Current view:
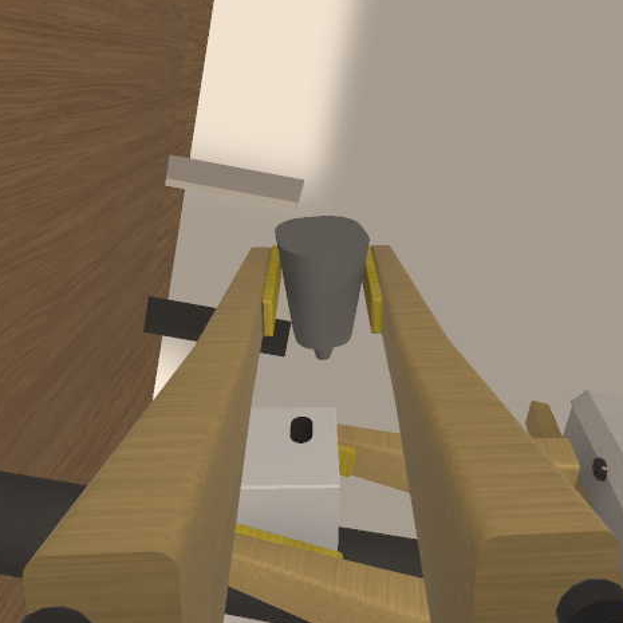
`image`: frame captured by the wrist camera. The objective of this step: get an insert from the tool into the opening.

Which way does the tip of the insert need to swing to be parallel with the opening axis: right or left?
left
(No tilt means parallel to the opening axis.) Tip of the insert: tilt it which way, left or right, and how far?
2° to the left
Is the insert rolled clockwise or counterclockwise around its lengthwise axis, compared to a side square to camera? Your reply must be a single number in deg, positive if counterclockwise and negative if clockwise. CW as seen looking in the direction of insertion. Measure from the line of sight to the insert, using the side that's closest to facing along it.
11
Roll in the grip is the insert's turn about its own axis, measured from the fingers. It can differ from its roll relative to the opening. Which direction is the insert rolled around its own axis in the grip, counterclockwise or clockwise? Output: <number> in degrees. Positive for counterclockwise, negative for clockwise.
11
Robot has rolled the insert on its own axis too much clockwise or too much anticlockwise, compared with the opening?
anticlockwise
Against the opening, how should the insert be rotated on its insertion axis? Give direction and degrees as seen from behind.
Clockwise 11°
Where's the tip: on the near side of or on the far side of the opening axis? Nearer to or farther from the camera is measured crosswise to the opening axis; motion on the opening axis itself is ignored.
near side
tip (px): (321, 351)
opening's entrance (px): (301, 429)
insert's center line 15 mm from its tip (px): (321, 290)
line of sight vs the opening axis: 51°
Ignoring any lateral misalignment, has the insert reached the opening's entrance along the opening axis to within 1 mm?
no
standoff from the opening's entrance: 0.021 m
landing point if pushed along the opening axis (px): (319, 434)
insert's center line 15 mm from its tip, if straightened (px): (323, 289)
